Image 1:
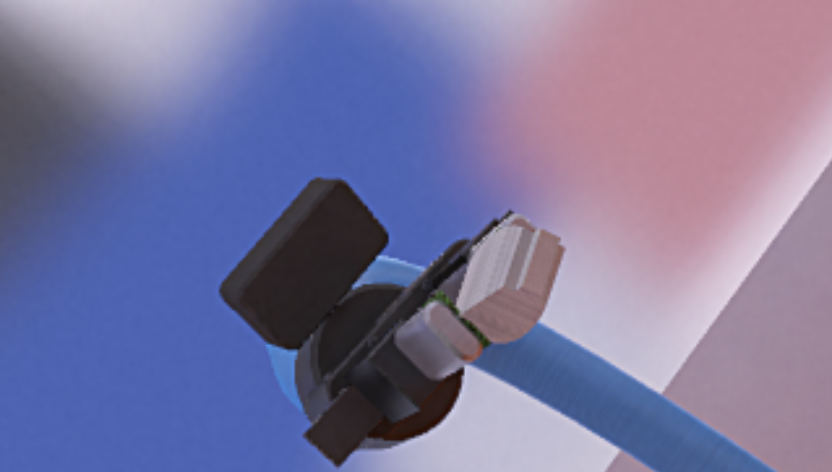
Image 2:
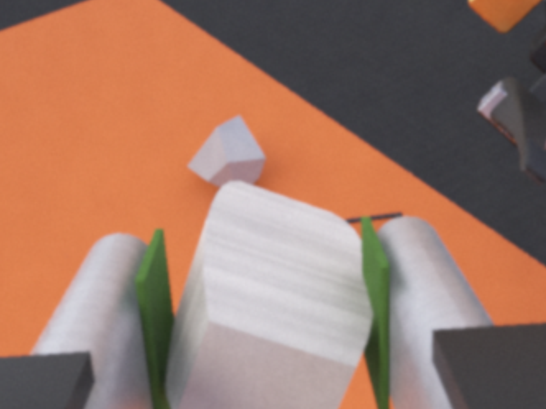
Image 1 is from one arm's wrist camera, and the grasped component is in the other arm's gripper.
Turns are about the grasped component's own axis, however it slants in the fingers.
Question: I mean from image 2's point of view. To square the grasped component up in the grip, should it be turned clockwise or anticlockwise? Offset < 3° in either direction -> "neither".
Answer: anticlockwise

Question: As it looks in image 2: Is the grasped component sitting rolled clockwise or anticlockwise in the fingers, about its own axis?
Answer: clockwise

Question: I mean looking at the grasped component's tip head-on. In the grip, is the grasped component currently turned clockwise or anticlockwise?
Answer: anticlockwise

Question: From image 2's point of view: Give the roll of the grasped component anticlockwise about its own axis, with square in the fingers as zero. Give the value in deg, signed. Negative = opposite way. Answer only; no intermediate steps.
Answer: -23
